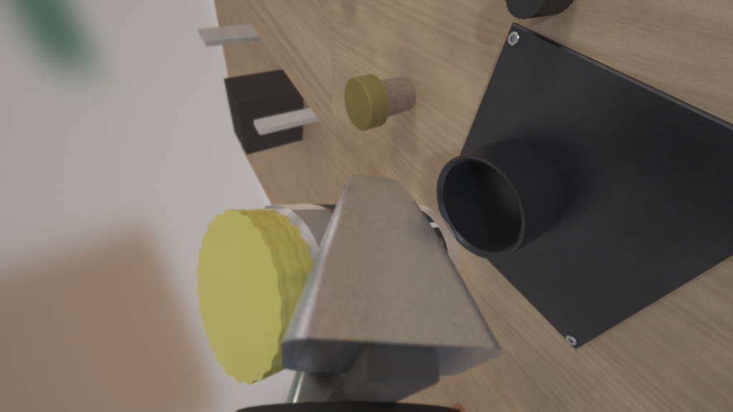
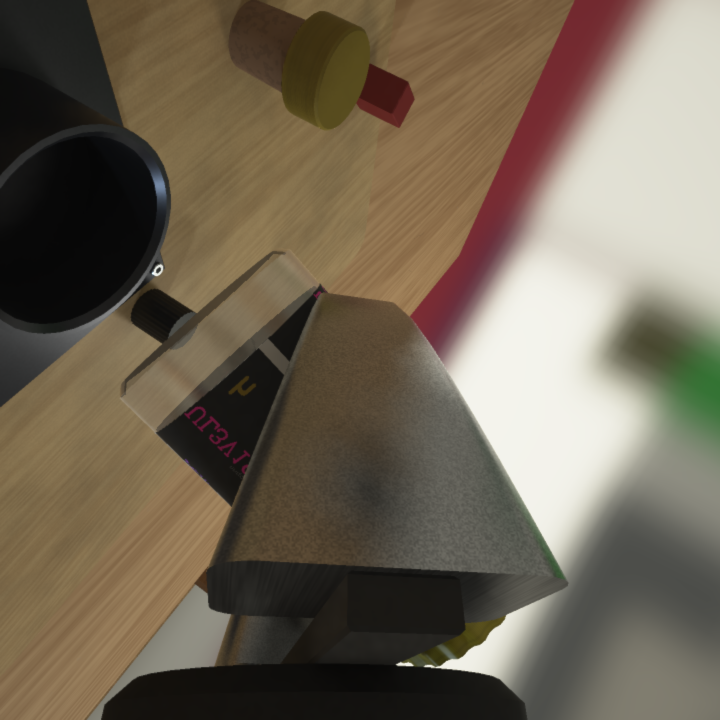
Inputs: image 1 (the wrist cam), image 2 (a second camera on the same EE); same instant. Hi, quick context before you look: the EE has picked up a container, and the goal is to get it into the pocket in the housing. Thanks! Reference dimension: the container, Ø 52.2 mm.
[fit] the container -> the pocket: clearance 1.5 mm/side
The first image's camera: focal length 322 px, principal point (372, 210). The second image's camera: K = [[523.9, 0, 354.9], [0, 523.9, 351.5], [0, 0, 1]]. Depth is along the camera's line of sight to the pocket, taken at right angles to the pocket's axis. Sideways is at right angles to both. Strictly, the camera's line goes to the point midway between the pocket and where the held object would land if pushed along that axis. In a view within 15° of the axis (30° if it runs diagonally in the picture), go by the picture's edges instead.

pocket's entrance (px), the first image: (474, 208)
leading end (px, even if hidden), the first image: (414, 253)
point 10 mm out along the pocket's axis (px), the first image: (462, 215)
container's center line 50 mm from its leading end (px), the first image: (346, 269)
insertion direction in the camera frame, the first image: [0.83, -0.34, 0.44]
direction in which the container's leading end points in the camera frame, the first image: [0.65, -0.02, 0.76]
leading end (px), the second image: (202, 315)
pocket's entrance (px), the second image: (86, 239)
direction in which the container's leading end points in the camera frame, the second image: [-0.65, -0.73, -0.20]
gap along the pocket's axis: 45.4 mm
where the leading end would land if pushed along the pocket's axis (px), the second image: (64, 227)
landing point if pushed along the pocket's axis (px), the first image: (474, 222)
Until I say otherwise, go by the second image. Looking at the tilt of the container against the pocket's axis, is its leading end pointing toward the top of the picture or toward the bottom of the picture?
up
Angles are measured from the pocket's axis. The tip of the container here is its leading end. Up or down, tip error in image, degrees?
Up 14.4°
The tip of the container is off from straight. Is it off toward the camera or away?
toward
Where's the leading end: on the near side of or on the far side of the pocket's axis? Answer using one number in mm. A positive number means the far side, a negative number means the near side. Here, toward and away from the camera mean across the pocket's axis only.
-8.9
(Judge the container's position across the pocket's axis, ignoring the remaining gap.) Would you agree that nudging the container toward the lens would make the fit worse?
Yes
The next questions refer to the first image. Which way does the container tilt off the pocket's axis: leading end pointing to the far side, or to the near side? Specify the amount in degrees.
far side, 27.4 degrees
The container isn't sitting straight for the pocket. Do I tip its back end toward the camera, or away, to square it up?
Away
